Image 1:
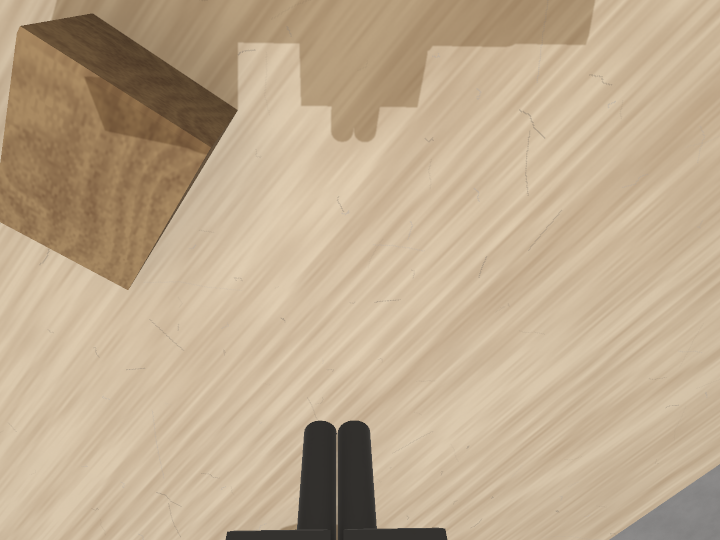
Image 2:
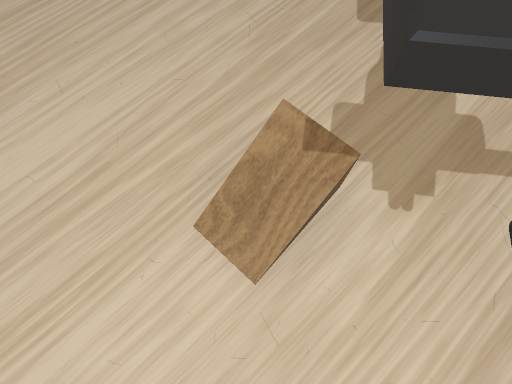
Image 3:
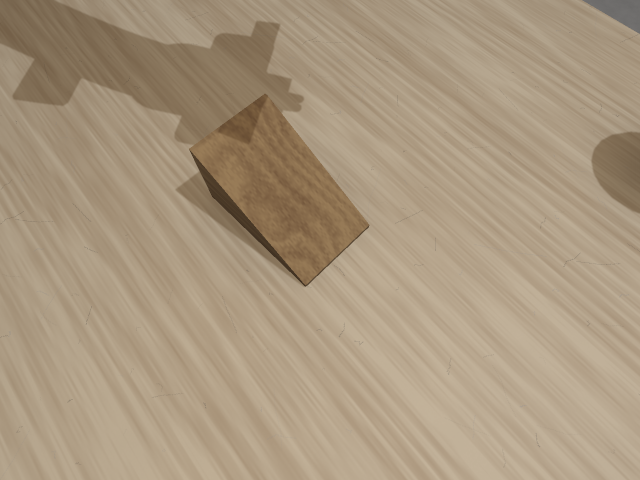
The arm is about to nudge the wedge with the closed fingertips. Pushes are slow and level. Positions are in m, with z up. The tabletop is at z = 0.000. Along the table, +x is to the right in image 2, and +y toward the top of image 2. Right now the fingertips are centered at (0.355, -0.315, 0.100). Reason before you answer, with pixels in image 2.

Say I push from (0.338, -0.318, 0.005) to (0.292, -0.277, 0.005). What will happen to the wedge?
Center of mass: (281, 184)
Path: (366, 282) to (283, 212)
Looking along the push, its line passes 0.010 m left of the center of mass.
Pushing on the left turns it clockwise.
Answer: It slides, and turns clockwise by about 15° (seen from above).
